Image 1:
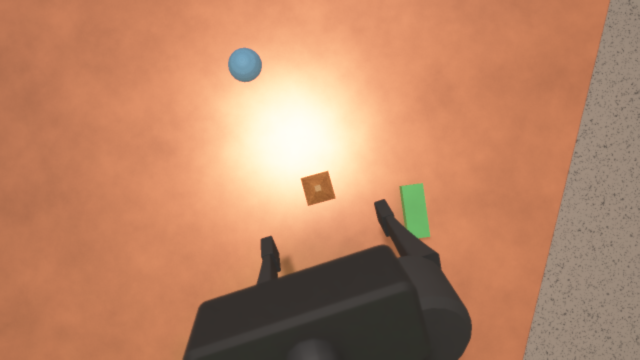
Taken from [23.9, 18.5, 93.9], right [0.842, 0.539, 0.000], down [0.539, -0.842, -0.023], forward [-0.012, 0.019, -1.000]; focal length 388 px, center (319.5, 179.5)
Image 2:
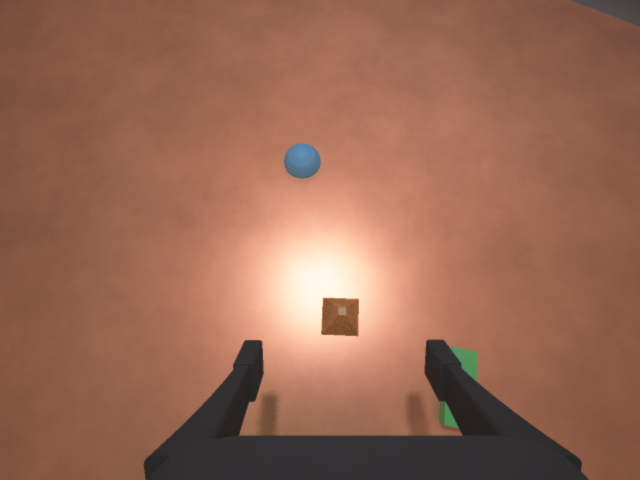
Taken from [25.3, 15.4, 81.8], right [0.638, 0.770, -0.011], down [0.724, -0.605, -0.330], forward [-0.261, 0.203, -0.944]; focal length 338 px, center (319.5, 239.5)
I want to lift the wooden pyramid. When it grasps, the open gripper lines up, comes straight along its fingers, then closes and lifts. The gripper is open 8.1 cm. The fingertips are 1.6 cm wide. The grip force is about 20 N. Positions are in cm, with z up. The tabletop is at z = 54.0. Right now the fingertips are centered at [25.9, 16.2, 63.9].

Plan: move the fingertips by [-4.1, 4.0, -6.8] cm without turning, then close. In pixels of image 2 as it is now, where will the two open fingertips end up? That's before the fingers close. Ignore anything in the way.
[289, 277] and [397, 276]

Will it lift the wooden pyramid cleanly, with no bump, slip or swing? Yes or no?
No

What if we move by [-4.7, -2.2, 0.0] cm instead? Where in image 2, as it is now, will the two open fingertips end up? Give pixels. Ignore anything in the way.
[176, 311] and [330, 311]

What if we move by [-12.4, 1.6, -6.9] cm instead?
[202, 218] and [303, 217]

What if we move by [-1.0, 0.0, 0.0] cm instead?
[251, 340] and [410, 340]

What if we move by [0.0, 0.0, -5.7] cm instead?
[277, 357] and [400, 357]

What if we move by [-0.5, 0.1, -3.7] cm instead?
[269, 349] and [402, 349]

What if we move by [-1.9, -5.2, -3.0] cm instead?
[179, 392] and [321, 392]

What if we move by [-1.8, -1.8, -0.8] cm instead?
[218, 353] and [372, 353]

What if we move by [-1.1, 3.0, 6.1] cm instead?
[283, 275] and [510, 274]
